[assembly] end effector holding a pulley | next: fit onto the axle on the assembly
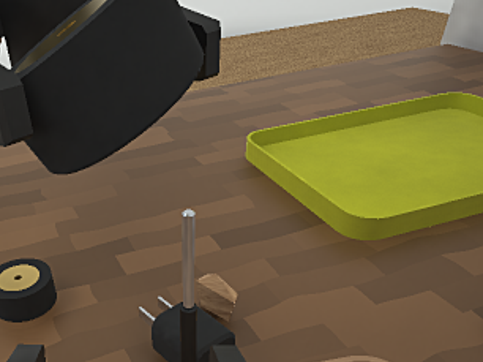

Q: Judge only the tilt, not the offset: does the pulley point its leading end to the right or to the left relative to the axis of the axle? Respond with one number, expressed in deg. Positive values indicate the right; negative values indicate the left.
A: +29

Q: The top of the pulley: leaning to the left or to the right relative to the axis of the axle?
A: left

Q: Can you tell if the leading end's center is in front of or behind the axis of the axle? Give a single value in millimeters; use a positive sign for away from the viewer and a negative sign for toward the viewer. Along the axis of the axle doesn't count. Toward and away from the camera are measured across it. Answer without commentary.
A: -26

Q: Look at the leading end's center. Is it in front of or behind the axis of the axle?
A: in front
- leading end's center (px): (122, 113)
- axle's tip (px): (188, 211)
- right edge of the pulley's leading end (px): (205, 56)
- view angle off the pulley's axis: 76 deg
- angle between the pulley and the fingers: 72 deg
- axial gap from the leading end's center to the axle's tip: 38 mm
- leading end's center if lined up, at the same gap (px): (188, 72)
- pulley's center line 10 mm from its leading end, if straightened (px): (117, 59)
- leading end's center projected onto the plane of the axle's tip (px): (136, 265)
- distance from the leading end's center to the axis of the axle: 30 mm
